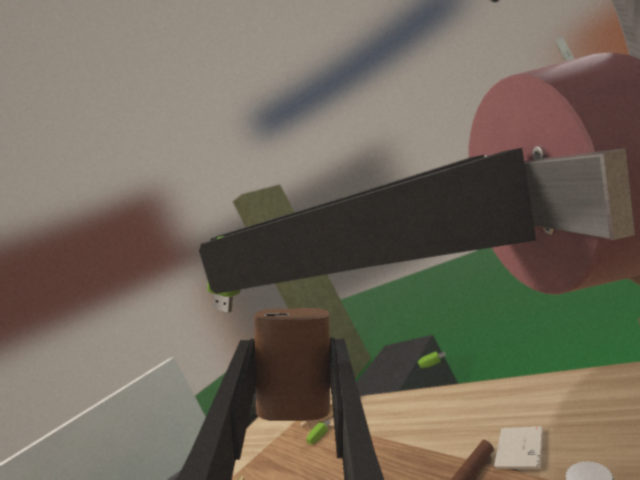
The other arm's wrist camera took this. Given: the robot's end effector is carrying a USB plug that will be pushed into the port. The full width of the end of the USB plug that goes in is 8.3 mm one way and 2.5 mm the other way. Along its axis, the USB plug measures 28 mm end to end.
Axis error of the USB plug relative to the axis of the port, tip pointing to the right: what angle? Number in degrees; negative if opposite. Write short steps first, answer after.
Tip at (222, 309)
10 mm back along its center line: (224, 284)
If it were straight, that would be at (221, 284)
The difference has a component of 2.9 px to the right
At about 2.7 px/mm, that's 2.9 / 2.7 = 1.1 mm
Its rear end leans asin(1.1 / 10) = 6° that way, so its tip points to the left
So: -6
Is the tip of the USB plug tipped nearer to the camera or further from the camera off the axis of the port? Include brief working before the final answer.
Tip at (222, 309)
10 mm back along its center line: (224, 284)
If it were straight, that would be at (221, 284)
The difference has a component of 0.6 px nearer to the camera
At about 0.47 px/mm, that's 0.6 / 0.47 = 1.3 mm
Its rear end leans asin(1.3 / 10) = 7° that way, so its tip points further from the camera
So: Further
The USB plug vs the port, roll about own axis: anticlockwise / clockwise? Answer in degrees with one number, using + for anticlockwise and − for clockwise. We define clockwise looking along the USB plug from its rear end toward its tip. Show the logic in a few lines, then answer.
Across its tip, its midline runs from (213, 307) to (231, 312)
Matched to the port, that would run from (211, 308) to (232, 311)
So it's rolled about 24° clockwise
So: -24
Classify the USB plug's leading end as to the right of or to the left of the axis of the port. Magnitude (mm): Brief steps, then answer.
Tip at (222, 309), port at (276, 314)
Gap along the axis ≈ 2.1 mm
Pushed straight in, it lands at (222, 315)
Its miss has a component of 54.2 px to the left
Scale that way ≈ 2.65 px/mm
Offset = 54.2 / 2.65 = 20.5 mm
So: Left, 20.5 mm
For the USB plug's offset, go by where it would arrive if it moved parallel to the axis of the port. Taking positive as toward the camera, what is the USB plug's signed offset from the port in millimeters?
-3.9 mm
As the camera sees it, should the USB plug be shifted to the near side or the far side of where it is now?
the near side
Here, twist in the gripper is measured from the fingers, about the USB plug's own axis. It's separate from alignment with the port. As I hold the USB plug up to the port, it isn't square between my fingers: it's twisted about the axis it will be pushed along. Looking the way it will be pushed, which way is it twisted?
Clockwise
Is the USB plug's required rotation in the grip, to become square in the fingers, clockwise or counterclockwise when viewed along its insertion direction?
Counterclockwise
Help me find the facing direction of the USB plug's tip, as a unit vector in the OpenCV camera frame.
[-0.11, 0.98, 0.15]
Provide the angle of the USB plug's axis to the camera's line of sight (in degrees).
70 degrees
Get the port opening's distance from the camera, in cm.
14.2 cm
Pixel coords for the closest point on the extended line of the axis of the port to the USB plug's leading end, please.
(276, 309)
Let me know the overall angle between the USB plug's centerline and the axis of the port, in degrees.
9 degrees
